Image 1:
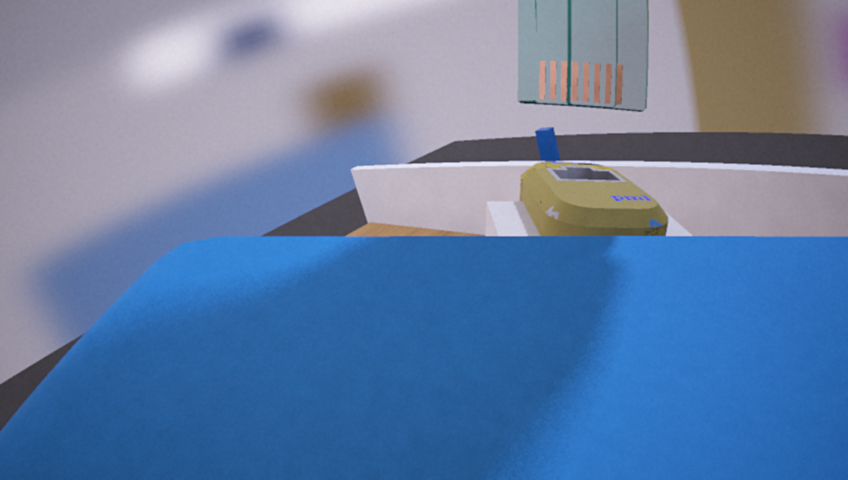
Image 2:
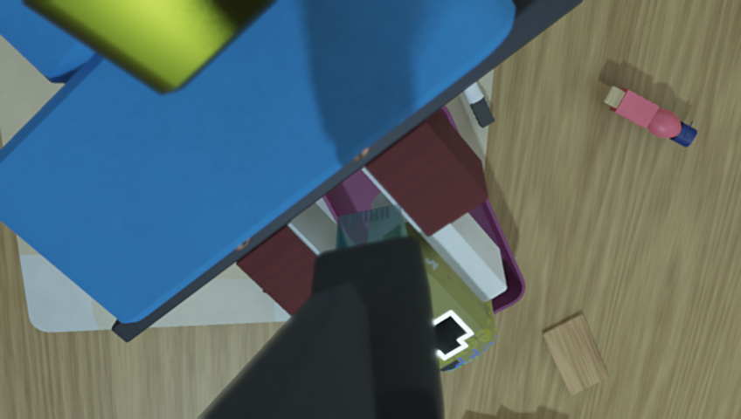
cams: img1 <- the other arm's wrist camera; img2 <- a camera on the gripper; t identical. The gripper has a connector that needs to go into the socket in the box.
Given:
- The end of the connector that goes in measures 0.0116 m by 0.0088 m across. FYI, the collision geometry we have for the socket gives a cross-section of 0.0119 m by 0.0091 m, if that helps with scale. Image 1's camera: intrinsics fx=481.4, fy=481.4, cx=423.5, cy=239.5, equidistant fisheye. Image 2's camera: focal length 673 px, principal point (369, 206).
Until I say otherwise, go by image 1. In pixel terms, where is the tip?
(585, 106)

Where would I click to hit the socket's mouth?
(585, 175)

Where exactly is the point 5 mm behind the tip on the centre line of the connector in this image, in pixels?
(586, 54)

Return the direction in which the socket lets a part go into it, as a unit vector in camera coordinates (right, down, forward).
[0.00, 0.92, 0.39]

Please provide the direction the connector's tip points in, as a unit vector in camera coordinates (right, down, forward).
[0.01, 0.95, 0.31]

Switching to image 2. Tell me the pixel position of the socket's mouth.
(439, 336)

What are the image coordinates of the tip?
(372, 223)

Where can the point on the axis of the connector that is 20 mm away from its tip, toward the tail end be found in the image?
(373, 292)

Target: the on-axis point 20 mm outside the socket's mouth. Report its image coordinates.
(442, 397)

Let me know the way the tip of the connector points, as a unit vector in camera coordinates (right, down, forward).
[0.00, -0.54, 0.84]

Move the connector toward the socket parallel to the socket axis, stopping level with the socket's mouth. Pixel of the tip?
(377, 181)

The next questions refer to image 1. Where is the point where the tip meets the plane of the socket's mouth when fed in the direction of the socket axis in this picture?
(568, 273)

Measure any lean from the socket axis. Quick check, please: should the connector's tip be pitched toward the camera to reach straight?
No

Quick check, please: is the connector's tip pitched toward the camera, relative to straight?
Yes

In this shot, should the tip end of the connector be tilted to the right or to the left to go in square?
It should be tilted to the left.

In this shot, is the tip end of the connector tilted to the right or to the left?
It's tilted to the right.

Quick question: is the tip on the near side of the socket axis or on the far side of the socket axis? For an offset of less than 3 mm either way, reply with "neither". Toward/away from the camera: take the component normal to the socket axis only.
Near side

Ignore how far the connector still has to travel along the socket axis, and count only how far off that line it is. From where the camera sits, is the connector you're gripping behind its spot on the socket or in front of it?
In front

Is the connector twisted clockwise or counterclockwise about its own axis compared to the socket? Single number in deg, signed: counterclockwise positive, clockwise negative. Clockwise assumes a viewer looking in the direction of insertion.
-27

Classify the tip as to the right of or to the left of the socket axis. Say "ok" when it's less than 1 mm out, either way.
ok

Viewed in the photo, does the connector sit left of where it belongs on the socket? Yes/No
Yes

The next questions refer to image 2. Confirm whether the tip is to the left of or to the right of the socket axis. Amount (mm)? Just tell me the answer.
Left, 14.0 mm

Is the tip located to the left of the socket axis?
Yes
